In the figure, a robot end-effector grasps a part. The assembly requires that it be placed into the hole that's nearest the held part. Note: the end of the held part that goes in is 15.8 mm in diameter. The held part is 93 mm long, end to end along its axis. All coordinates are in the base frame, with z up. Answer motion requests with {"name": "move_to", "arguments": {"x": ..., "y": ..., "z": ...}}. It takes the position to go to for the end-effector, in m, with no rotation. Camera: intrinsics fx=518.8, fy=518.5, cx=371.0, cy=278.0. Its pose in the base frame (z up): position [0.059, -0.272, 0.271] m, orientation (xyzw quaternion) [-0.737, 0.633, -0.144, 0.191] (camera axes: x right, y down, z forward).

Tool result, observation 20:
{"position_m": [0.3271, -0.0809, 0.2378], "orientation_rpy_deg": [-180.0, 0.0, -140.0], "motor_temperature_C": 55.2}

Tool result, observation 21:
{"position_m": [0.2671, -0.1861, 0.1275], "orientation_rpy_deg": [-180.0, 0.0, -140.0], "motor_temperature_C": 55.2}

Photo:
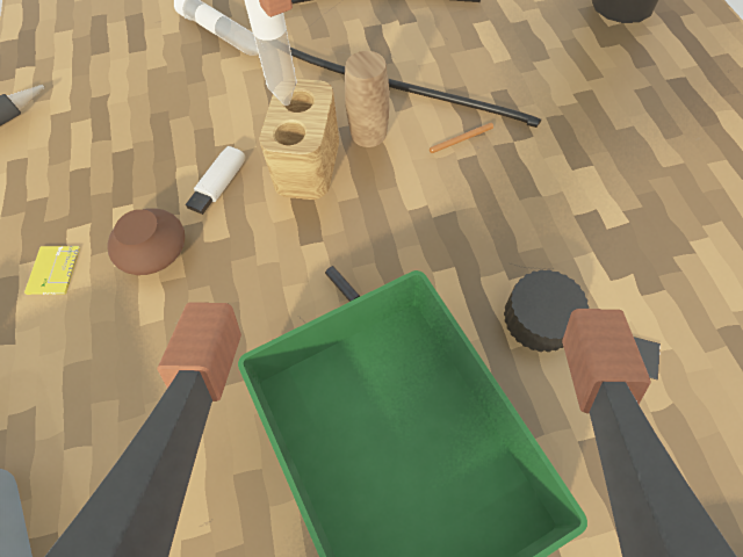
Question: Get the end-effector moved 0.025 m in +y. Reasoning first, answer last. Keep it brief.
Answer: Now at [0.2671, -0.1861, 0.1275]
Move by [0.0000, 0.0250, 0.0000]
x: 0.2671 + 0.0000 = 0.2671
y: -0.1861 + 0.0250 = -0.1611
z: 0.1275 + 0.0000 = 0.1275
Answer: {"name": "move_to", "arguments": {"x": 0.2671, "y": -0.1611, "z": 0.1275}}
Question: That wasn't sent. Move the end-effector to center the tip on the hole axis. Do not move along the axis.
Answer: {"name": "move_to", "arguments": {"x": 0.2642, "y": -0.1852, "z": 0.1275}}
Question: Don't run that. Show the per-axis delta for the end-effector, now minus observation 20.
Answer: [-0.0600, -0.1052, -0.1103]
